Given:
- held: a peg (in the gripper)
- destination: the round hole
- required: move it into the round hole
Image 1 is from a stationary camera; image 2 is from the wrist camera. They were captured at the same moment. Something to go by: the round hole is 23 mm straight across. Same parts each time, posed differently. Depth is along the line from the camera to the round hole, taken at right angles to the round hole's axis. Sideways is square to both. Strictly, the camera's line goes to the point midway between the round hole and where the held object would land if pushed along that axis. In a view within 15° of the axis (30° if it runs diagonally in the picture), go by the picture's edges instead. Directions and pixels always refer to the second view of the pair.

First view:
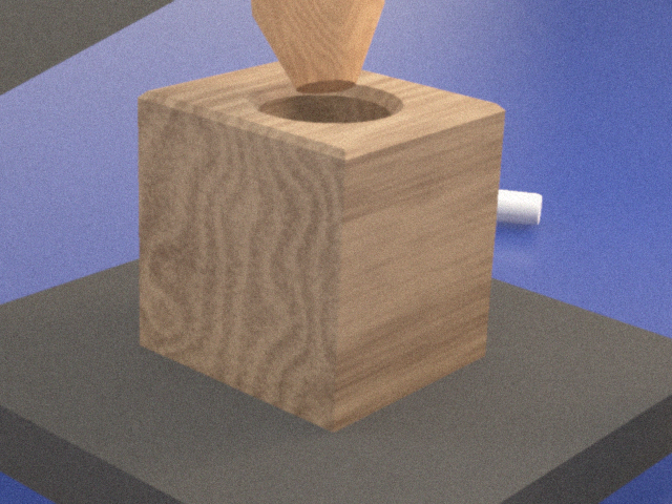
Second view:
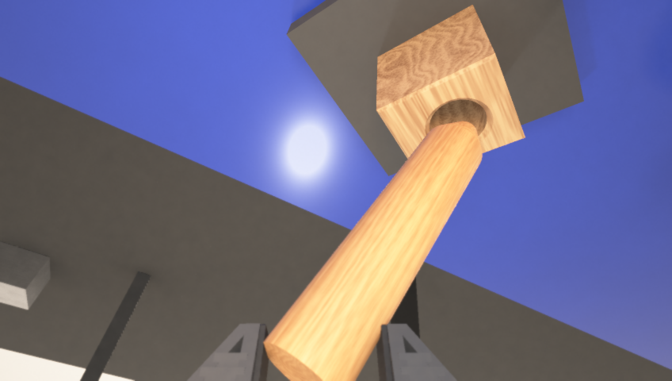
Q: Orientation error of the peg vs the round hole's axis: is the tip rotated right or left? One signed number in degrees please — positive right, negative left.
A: 26
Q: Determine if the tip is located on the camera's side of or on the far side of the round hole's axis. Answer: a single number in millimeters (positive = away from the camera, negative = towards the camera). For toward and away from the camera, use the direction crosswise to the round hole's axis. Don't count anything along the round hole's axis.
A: 1.3
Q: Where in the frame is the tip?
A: [464, 132]
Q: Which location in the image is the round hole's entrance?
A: [458, 126]

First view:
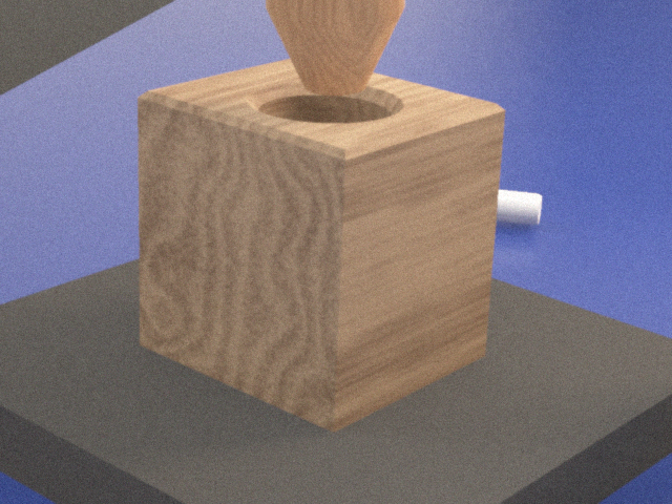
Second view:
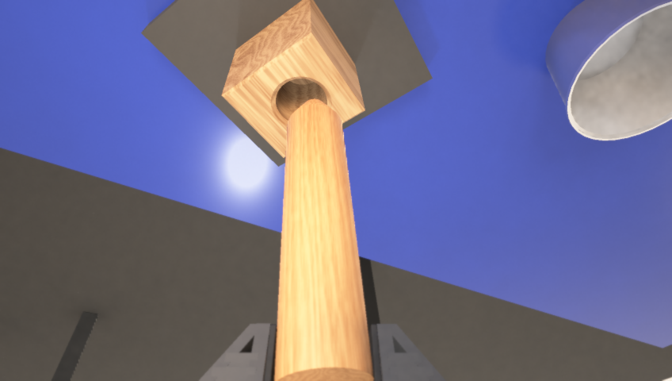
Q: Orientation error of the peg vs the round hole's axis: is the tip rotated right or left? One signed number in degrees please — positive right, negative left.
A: 0
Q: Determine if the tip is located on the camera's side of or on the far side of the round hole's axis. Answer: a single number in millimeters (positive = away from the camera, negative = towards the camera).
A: -0.2
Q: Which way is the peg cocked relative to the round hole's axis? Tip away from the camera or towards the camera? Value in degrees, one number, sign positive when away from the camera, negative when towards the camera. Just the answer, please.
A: -2
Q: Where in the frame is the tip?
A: [314, 109]
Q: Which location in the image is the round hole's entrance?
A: [301, 104]
